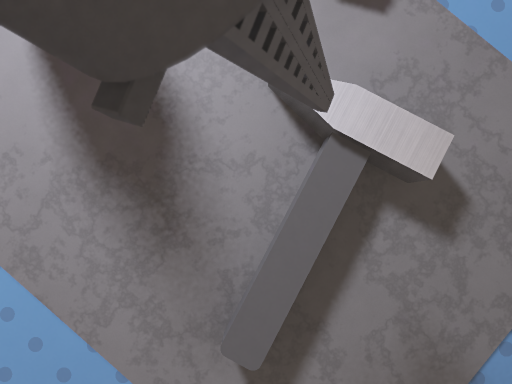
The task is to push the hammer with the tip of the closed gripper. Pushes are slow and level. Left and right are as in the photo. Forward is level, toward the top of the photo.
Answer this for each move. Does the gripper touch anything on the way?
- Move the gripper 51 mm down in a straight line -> No
